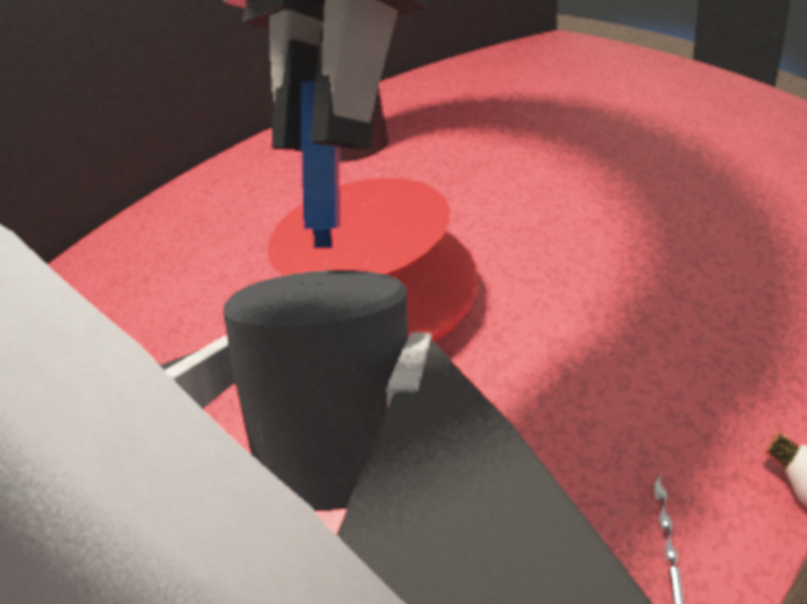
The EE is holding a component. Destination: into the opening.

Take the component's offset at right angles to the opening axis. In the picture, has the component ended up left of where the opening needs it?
No
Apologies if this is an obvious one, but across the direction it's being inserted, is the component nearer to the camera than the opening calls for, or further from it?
further
